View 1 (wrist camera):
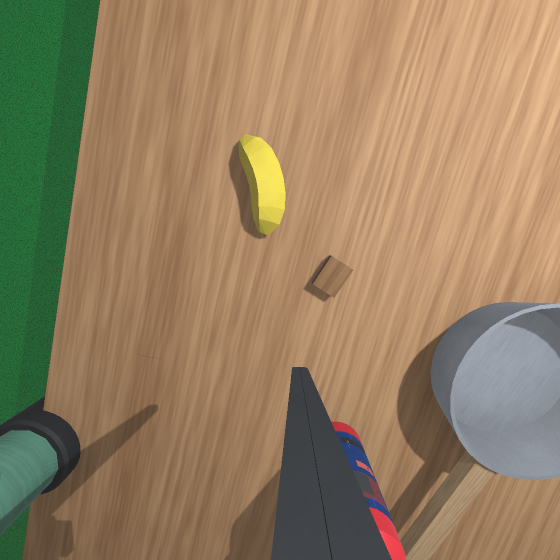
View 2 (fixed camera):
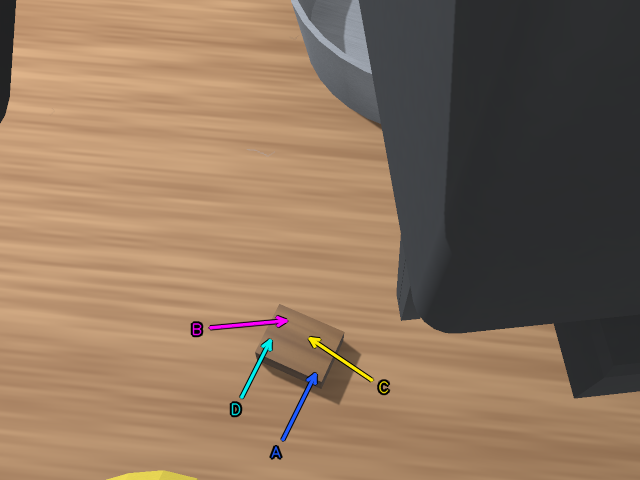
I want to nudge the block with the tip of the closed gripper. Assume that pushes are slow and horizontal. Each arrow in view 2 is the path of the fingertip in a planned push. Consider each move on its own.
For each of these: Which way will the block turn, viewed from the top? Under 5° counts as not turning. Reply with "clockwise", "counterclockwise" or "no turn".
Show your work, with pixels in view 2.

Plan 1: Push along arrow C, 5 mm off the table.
Center of mass: (300, 346)
Path: (371, 380) to (310, 338)
Looking along the push, its line passes 6 mm right of the center of mass.
Pushing on the right turns it counterclockwise.
Answer: counterclockwise

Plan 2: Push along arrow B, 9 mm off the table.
Center of mass: (300, 346)
Path: (210, 327) to (285, 320)
Looking along the push, its line passes 12 mm left of the center of mass.
Pushing on the left turns it clockwise.
Answer: clockwise
